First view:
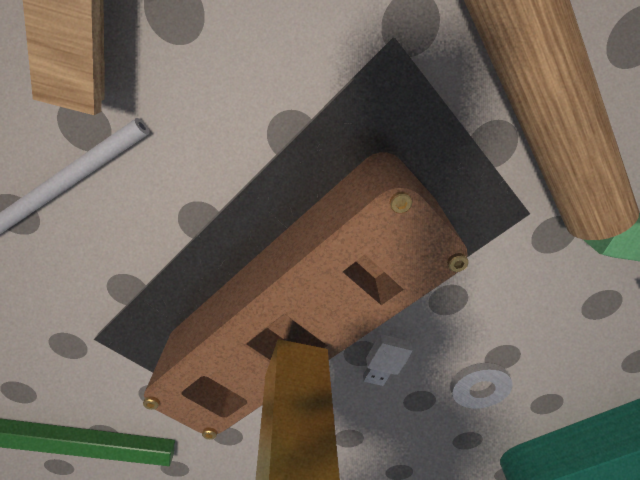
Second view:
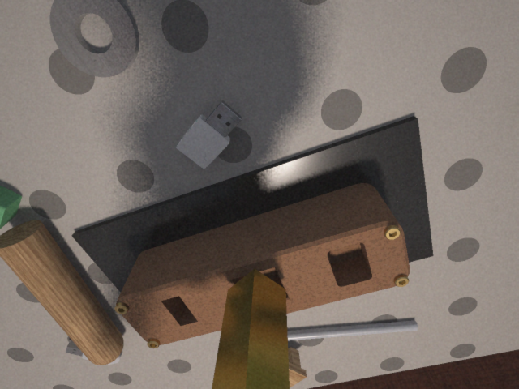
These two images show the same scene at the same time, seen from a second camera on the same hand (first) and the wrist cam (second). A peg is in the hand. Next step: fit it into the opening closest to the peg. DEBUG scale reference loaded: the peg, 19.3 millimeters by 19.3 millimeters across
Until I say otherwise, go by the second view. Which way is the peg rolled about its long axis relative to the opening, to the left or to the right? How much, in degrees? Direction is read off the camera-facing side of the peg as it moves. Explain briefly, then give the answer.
Across its leading end, its midline runs from [240, 279] to [271, 299]
Matched to the opening, that would run from [249, 275] to [263, 302]
So it's rolled about 28° to the left
Final answer: Left, 28°
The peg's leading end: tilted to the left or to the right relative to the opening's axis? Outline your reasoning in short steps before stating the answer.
Leading end at [256, 289]
30 mm back along its center line: [252, 350]
If it were straight, that would be at [256, 349]
The difference has a component of 4.0 px to the left
At about 2.59 px/mm, that's 4.0 / 2.59 = 1.5 mm
Its back end leans asin(1.5 / 30) = 3° that way, so its leading end points to the right
Final answer: Right
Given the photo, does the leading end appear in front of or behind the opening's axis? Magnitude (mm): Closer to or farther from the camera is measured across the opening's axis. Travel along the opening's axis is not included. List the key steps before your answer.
The second view: leading end at [256, 289], opening at [260, 289]
The first view: leading end at [295, 362], opening at [285, 345]
Let g be the gap along the axis, d the offset away from the second view's camera, and s the offset to the right in the second view
s ≈ -2.0 mm
In the second view it looks -0.2 mm out along the axis: 0.74 g + 0.67 d + 0.01 s = -0.2
In the first view it looks 6.0 mm out along the axis: 0.72 g - 0.6 d + 0.35 s = 6.0
Solving: g = 4.7 mm, d = -5.5 mm
Final answer: In front, 5.5 mm
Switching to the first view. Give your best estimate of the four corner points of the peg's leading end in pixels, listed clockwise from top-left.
[277, 339], [327, 349], [312, 383], [265, 375]
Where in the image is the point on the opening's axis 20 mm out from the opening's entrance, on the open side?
[281, 389]
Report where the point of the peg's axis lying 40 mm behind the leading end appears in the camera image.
[295, 466]
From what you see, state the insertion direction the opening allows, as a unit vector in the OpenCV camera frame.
[-0.01, -0.51, 0.86]
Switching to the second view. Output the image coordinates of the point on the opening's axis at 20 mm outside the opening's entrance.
[261, 325]
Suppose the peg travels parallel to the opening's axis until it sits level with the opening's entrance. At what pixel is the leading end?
[256, 281]
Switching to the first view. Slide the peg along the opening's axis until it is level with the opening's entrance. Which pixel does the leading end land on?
[296, 352]
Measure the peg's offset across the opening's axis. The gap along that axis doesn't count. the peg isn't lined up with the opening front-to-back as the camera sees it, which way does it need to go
forward, toward the camera
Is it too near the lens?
No
